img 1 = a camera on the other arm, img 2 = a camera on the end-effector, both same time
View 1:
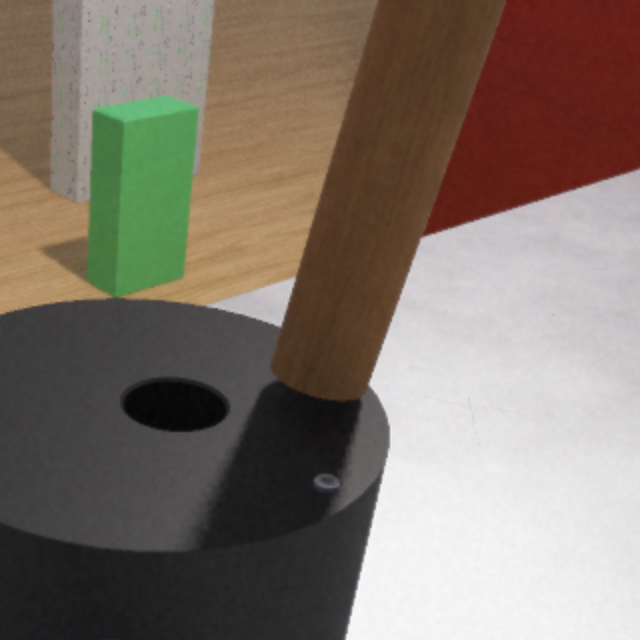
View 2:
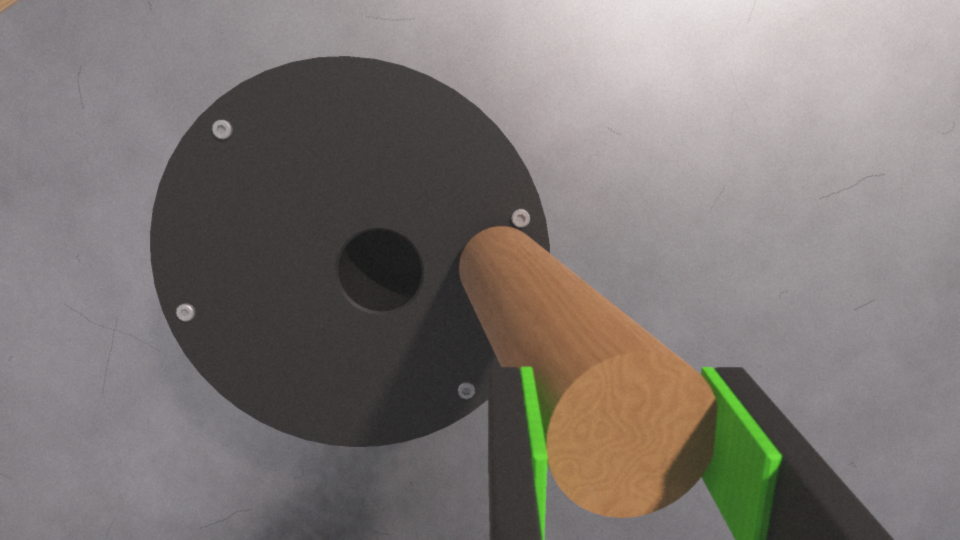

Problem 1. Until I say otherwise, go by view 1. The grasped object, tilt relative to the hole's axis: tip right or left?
Left
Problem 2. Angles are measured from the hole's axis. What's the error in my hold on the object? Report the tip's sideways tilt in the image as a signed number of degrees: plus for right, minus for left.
-8°
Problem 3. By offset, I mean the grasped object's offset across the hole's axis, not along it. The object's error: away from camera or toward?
Away from the camera.
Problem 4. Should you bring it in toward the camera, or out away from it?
In toward the camera
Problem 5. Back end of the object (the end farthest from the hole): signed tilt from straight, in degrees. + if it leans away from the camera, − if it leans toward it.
3°
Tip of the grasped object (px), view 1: (318, 376)
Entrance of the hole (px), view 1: (174, 403)
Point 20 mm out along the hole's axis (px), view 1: (181, 333)
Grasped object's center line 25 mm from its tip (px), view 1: (347, 287)
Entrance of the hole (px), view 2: (379, 271)
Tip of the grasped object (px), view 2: (500, 267)
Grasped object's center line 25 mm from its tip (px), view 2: (516, 287)
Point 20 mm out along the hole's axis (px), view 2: (368, 288)
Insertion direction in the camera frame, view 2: [0.00, -0.23, 0.97]
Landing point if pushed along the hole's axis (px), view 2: (499, 263)
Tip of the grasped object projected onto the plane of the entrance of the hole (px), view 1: (315, 392)
